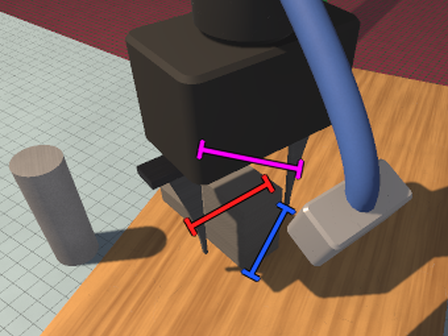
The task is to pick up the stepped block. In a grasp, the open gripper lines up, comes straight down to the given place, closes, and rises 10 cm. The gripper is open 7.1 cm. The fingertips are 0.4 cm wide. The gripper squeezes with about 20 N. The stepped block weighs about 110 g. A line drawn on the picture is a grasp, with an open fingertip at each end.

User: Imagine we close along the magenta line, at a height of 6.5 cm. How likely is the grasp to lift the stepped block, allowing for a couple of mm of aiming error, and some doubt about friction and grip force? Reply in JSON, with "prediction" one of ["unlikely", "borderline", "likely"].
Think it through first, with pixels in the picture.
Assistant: Open fingertips: (200, 149) and (299, 169)
Way in: clear.
Between the pads: nothing. They close 0.5 cm short of it.
Answer: {"prediction": "unlikely"}
